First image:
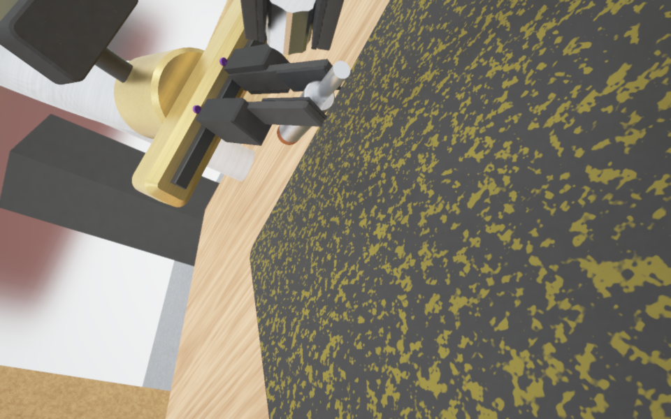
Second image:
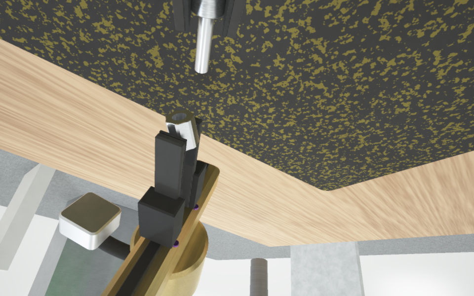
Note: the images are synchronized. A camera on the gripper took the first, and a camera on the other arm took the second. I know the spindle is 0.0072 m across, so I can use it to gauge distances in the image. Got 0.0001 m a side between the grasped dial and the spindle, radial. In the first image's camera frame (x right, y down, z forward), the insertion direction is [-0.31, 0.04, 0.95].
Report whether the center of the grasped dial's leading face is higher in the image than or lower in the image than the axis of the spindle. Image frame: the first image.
higher
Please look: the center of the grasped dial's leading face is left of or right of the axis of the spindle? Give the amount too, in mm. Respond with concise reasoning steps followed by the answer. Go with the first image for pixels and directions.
Leading end at (287, 38), spindle at (341, 69)
Gap along the axis ≈ 14.3 mm
Pushed straight on, it lands at (280, 56)
Its miss has a component of 62.1 px left
Scale that way ≈ 2.51 px/mm
Offset = 62.1 / 2.51 = 24.7 mm
=> 24.7 mm left
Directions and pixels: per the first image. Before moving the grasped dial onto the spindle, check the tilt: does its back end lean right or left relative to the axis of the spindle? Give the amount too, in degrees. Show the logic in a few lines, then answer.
Leading end at (287, 38)
10 mm back along its center line: (290, 13)
If it were straight, that would be at (294, 23)
The difference has a component of 3.5 px left
At about 3.14 px/mm, that's 3.5 / 3.14 = 1.1 mm
Its back end leans asin(1.1 / 10) = 6° that way, so its leading end points right
=> 6° left
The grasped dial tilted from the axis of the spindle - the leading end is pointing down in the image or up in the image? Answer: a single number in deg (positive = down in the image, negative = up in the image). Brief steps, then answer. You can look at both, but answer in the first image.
Leading end at (287, 38)
10 mm back along its center line: (290, 13)
If it were straight, that would be at (294, 23)
The difference has a component of 10.2 px up in the image
At about 3.07 px/mm, that's 10.2 / 3.07 = 3.3 mm
Its back end leans asin(3.3 / 10) = 19° that way, so its leading end points down in the image
=> 19
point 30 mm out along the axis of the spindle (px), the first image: (373, 32)
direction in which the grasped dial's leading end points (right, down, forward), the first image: [-0.19, 0.37, 0.91]
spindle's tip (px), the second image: (201, 69)
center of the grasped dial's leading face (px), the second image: (179, 116)
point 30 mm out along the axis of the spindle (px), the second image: (197, 110)
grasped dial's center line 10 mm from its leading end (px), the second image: (183, 132)
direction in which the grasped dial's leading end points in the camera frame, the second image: [-0.09, -0.79, -0.60]
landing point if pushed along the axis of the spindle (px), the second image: (179, 95)
